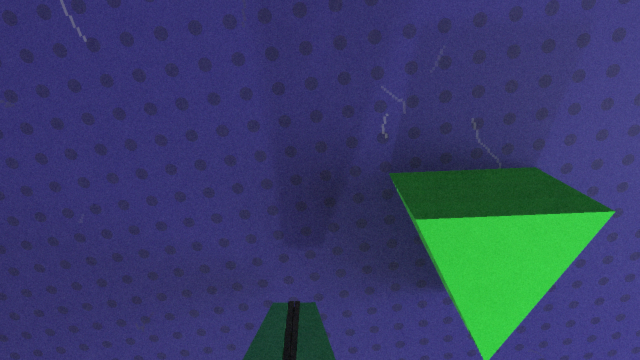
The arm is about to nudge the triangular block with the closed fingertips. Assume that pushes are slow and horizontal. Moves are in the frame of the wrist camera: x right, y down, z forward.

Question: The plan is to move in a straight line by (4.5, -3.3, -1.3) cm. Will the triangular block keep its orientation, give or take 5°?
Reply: No

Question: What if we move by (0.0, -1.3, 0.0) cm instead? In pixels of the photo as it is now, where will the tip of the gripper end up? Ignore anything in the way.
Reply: (294, 267)
